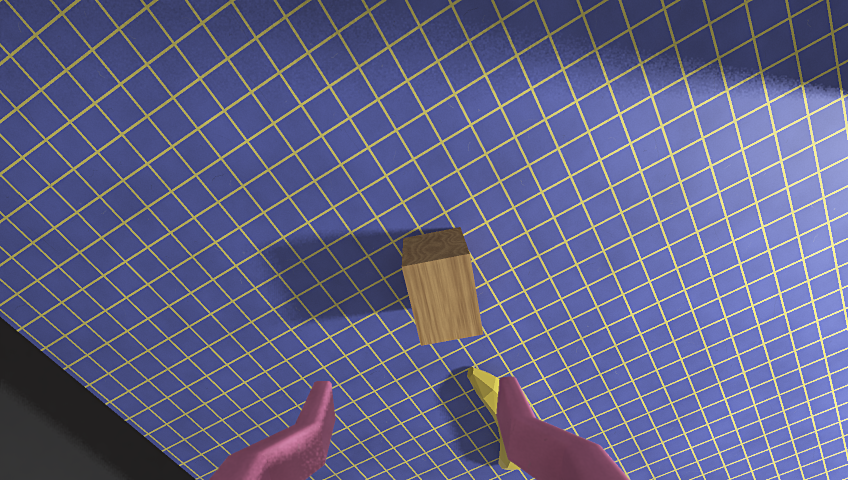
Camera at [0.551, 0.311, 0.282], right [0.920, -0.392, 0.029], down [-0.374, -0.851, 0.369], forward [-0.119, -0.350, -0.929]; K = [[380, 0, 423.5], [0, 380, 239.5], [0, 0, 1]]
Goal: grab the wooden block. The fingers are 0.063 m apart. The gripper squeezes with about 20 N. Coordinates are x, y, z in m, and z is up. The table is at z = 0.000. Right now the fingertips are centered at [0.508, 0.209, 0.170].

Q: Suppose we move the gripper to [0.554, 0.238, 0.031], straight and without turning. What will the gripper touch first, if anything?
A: Nothing
